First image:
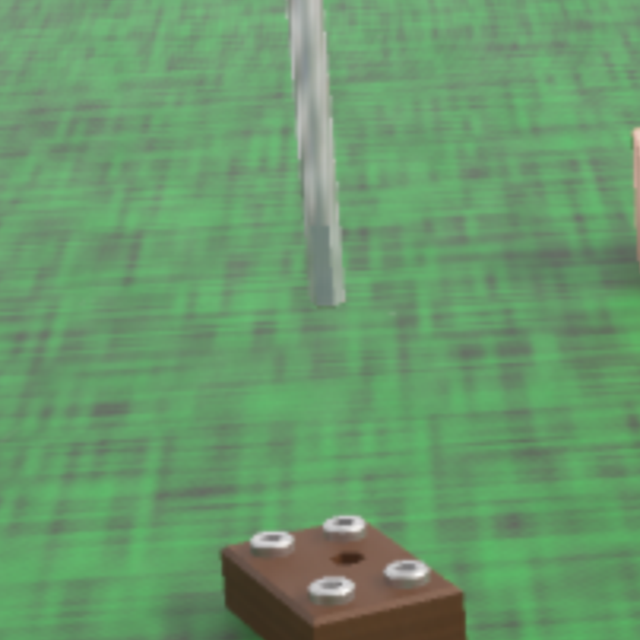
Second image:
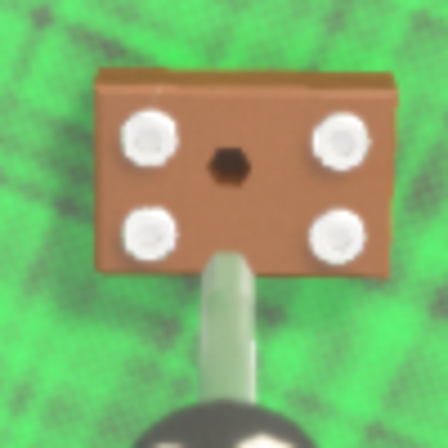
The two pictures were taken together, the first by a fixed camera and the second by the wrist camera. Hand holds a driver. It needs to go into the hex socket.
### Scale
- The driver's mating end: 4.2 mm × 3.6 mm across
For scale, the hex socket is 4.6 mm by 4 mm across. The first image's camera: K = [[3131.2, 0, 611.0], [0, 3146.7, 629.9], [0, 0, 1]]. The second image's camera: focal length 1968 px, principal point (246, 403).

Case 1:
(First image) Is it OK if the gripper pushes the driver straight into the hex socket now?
Yes. It's lined up and straight, so guide it straight in.
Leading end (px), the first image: (327, 303)
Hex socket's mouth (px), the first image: (347, 558)
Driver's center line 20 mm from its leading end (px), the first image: (315, 136)
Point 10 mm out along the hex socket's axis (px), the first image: (341, 481)
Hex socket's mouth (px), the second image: (229, 167)
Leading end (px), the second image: (227, 273)
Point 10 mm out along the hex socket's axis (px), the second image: (228, 196)
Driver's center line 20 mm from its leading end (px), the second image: (226, 360)
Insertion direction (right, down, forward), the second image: [0.00, -0.39, 0.92]
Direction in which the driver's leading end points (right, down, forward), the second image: [-0.01, -0.38, 0.92]
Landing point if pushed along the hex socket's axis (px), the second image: (228, 167)
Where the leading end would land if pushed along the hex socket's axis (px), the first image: (348, 558)
